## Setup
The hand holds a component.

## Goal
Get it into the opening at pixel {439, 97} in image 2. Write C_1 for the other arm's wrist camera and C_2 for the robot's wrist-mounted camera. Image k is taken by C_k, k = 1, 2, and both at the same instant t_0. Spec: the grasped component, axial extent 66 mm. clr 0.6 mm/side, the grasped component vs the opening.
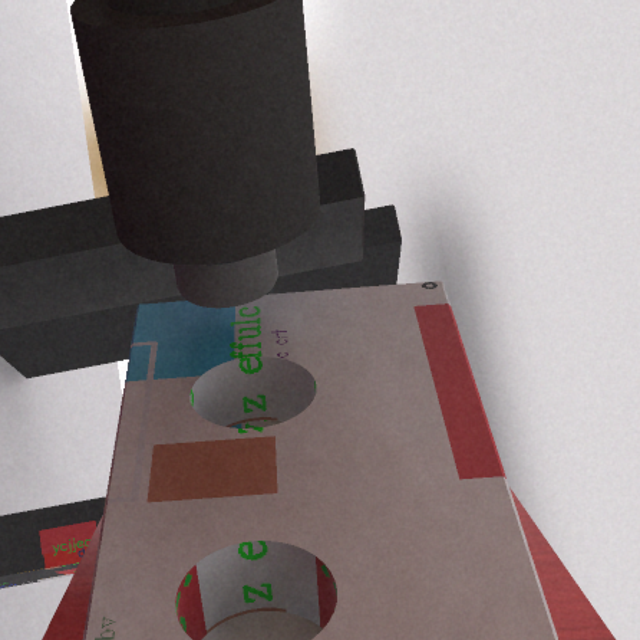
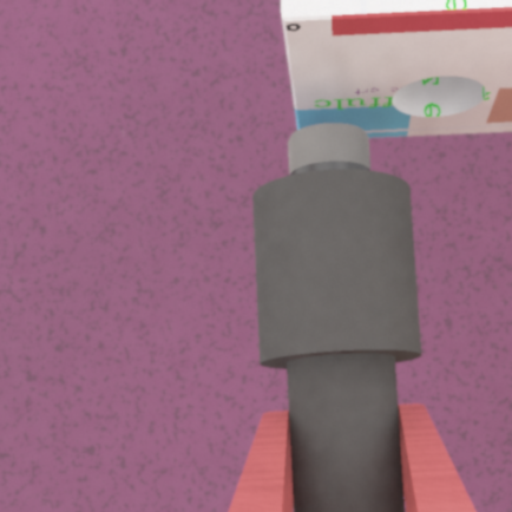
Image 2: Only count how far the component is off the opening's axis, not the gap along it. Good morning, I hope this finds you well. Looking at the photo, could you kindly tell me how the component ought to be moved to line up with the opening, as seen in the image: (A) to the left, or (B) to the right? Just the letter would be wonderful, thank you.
B
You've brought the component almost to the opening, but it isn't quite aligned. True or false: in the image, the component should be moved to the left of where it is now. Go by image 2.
False
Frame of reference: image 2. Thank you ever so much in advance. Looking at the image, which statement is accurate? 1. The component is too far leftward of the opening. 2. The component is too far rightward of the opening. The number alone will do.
1
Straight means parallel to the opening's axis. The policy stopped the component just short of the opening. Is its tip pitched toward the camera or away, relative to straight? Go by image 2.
Its tip is pitched toward the camera.
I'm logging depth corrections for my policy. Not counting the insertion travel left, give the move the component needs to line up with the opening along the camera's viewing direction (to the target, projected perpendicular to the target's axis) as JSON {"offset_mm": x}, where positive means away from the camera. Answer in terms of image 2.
{"offset_mm": -1.0}
